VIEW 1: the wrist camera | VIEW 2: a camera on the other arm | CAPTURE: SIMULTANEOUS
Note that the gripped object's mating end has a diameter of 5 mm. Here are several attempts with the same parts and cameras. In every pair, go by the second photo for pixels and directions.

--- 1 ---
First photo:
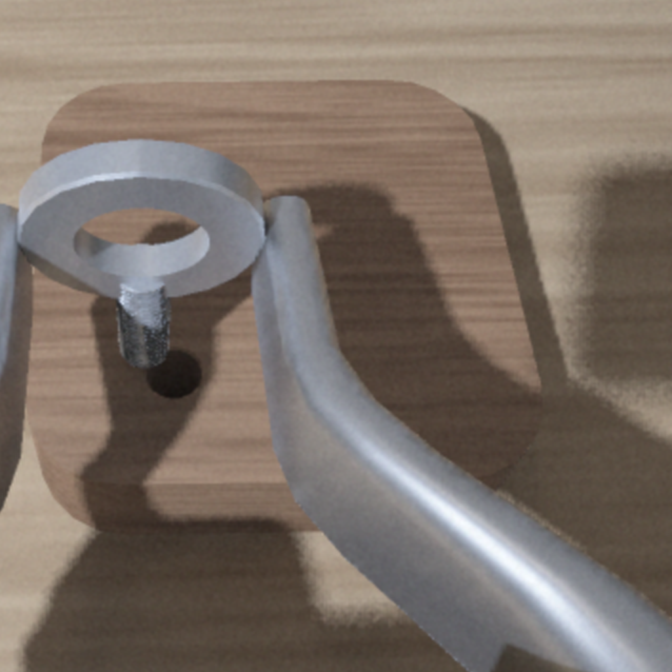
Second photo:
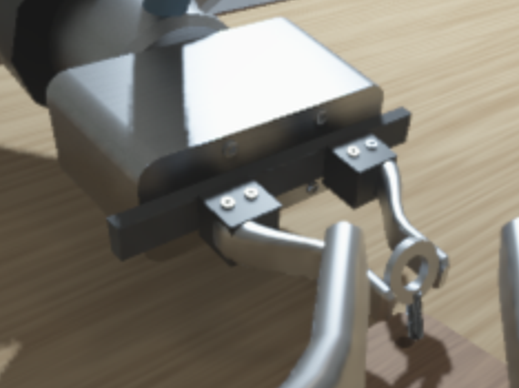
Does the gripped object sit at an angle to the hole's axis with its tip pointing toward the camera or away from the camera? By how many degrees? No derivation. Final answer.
Toward, 4 degrees
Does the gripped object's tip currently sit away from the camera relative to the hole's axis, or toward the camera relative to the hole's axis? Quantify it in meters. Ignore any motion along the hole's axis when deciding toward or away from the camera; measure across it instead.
Away, 0.0007 m
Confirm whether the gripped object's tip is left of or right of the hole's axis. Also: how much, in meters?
Right, 0.0035 m

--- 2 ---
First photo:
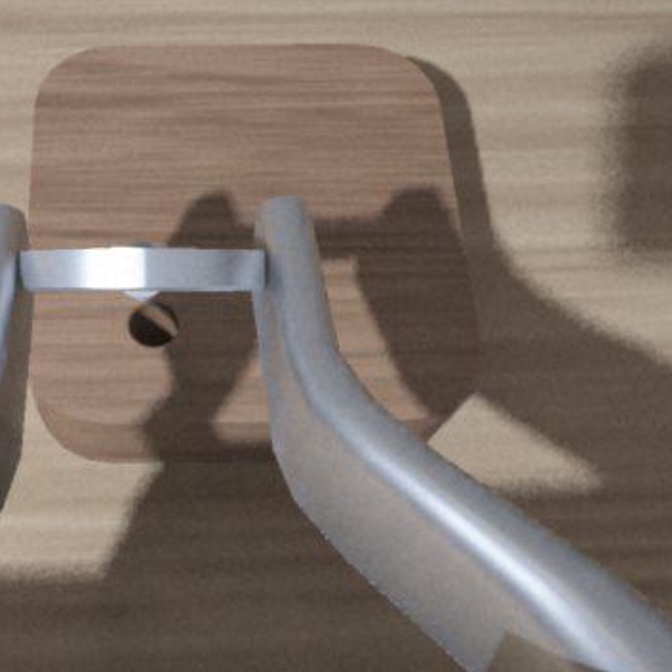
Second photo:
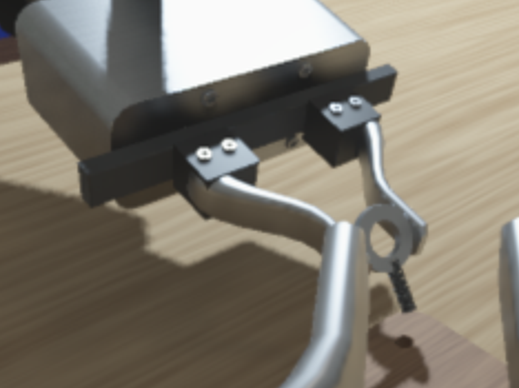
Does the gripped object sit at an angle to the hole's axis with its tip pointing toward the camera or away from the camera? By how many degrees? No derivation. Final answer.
Toward, 20 degrees
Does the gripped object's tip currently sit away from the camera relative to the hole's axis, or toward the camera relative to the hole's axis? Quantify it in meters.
Away, 0.0008 m
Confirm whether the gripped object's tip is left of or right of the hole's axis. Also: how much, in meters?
Right, 0.0013 m

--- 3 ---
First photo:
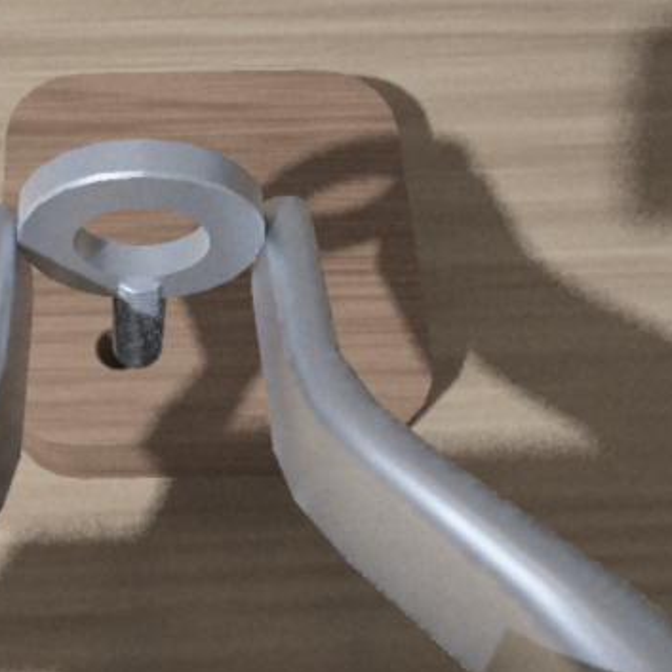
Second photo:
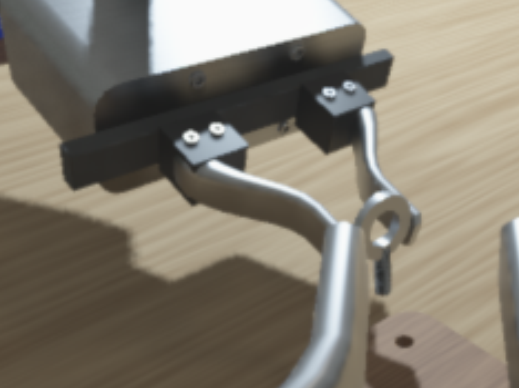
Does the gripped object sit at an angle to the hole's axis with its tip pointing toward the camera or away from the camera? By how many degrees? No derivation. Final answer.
Away, 1 degree
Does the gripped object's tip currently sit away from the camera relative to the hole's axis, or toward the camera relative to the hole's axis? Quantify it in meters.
Away, 0.0036 m
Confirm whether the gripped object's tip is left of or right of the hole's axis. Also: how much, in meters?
Left, 0.0066 m

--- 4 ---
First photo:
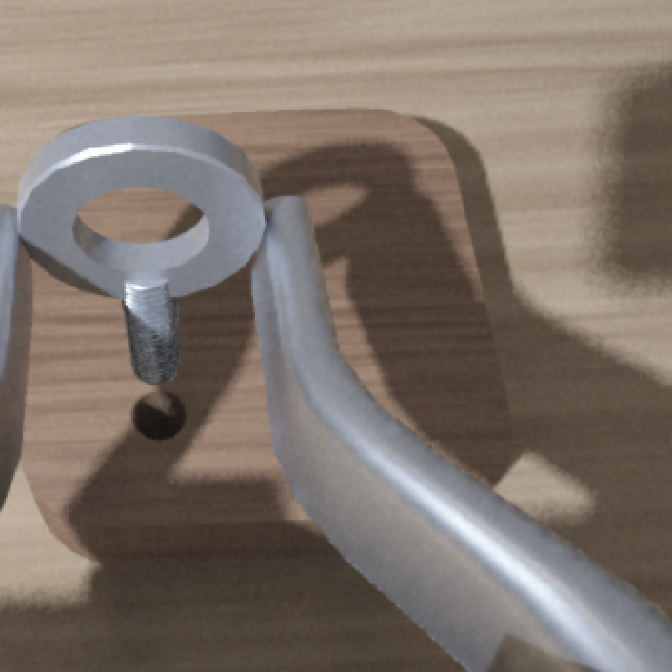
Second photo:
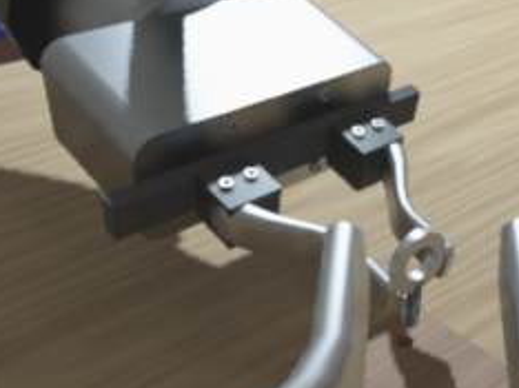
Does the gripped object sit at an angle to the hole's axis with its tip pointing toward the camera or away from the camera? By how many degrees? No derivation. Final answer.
Away, 2 degrees
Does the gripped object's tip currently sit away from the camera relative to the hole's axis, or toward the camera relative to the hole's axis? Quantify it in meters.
Toward, 0.0012 m
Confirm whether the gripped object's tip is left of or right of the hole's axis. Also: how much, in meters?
Right, 0.0013 m
